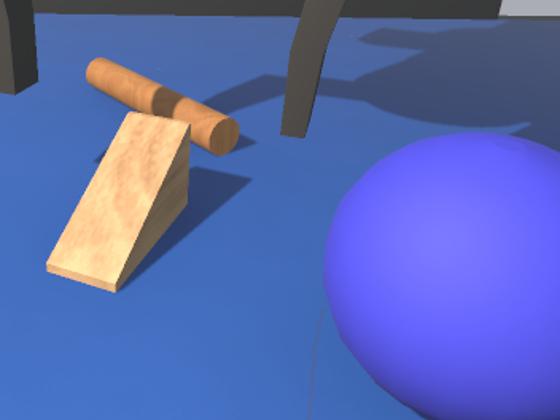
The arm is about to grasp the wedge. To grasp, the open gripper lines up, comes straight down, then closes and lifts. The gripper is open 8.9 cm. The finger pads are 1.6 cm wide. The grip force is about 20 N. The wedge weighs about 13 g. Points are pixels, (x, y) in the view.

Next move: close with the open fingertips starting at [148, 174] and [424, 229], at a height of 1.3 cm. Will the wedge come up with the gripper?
No.
